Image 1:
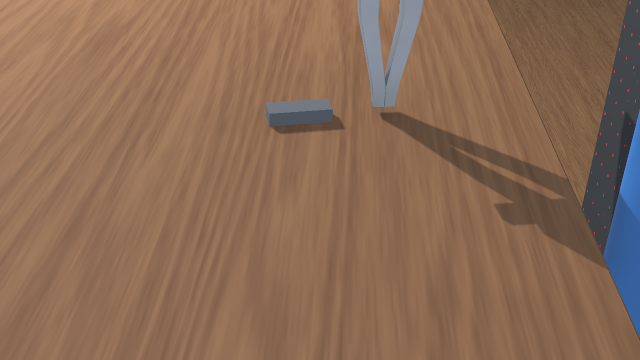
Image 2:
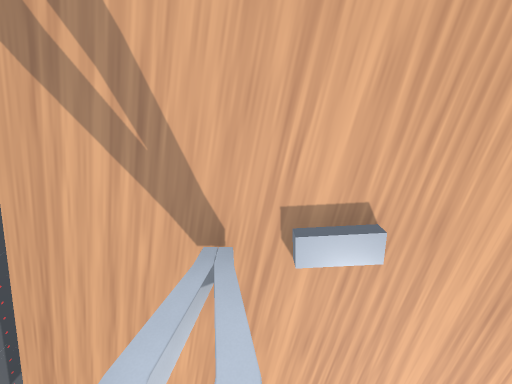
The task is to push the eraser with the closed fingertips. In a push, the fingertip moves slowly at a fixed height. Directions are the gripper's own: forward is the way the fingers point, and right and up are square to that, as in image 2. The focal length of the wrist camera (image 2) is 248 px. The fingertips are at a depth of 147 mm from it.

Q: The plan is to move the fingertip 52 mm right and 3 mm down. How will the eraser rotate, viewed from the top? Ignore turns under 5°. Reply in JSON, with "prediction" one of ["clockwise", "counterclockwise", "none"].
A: {"prediction": "counterclockwise"}

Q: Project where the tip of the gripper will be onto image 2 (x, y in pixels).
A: (304, 261)
